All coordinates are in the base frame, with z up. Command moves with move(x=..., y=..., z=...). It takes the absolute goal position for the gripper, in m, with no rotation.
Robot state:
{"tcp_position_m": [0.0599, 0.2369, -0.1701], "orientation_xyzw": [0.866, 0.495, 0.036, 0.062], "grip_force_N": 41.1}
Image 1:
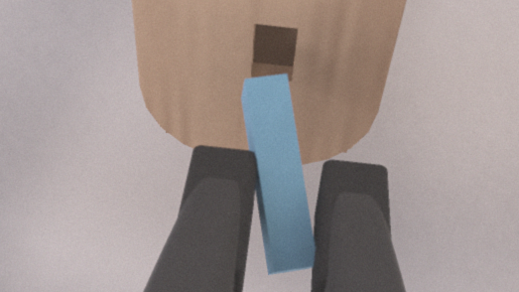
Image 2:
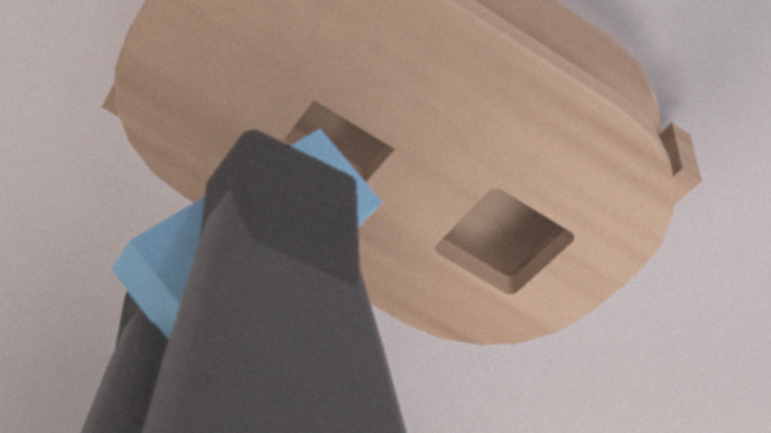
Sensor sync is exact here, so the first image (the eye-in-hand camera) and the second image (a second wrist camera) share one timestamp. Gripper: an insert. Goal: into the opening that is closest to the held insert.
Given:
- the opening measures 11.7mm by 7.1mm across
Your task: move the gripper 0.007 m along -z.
move(x=0.0599, y=0.2369, z=-0.1771)
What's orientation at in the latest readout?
[0.866, 0.495, 0.036, 0.062]
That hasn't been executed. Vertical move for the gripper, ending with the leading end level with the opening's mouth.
move(x=0.0599, y=0.2369, z=-0.1784)
